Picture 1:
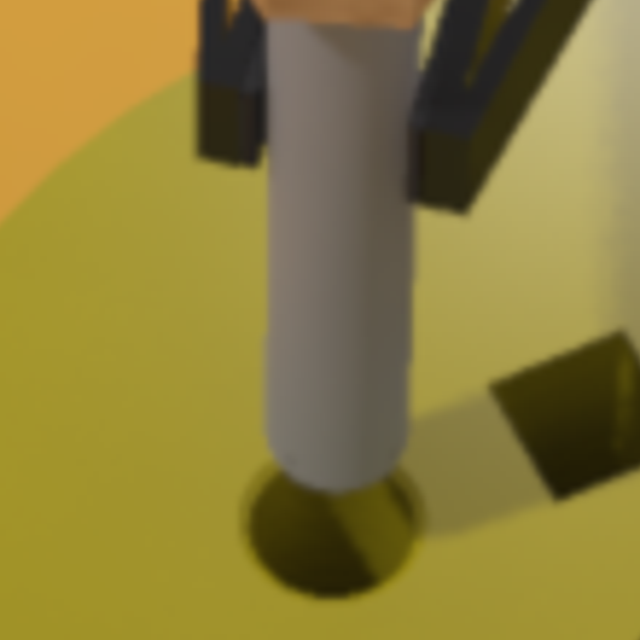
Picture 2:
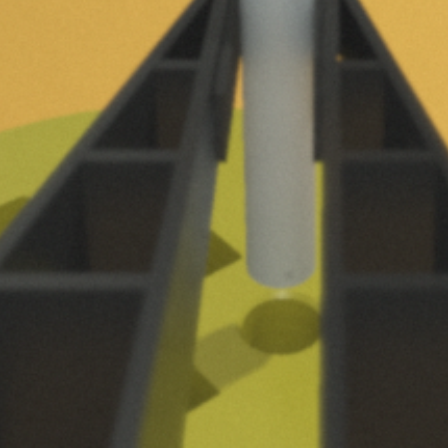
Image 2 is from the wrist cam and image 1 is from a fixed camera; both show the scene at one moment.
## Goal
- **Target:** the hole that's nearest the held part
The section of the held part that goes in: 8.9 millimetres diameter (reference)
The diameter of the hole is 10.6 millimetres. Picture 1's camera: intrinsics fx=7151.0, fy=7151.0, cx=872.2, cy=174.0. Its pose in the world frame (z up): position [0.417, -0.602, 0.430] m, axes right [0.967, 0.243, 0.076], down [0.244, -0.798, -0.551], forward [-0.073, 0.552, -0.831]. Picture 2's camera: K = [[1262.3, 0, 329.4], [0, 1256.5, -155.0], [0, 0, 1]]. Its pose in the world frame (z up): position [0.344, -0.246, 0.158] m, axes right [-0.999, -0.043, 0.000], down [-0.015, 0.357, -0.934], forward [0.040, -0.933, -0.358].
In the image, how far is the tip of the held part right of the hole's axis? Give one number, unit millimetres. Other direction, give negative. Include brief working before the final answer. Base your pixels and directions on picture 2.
Bottom at (281, 264), hole at (282, 321)
Gap along the axis ≈ 9.9 mm
Pushed straight in, it lands at (282, 326)
Its miss has a component of 0.2 px left
Scale that way ≈ 7.63 px/mm
Offset = 0.2 / 7.63 = 0.0 mm
Answer: 0.0
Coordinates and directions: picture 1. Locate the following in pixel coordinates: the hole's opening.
(332, 521)
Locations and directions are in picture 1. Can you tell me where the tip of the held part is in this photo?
(337, 429)
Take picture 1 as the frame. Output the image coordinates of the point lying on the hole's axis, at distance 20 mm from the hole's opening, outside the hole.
(336, 353)
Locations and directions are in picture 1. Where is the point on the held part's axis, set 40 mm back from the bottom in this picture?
(344, 65)
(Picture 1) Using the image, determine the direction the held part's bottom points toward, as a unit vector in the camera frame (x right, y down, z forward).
[-0.07, 0.55, 0.83]
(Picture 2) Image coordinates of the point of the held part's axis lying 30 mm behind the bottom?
(278, 61)
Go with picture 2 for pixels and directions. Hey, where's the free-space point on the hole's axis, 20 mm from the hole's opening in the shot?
(280, 195)
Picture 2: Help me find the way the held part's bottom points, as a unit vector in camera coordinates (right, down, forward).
[0.00, 0.93, 0.36]
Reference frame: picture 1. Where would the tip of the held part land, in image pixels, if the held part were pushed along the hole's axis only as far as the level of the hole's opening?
(335, 511)
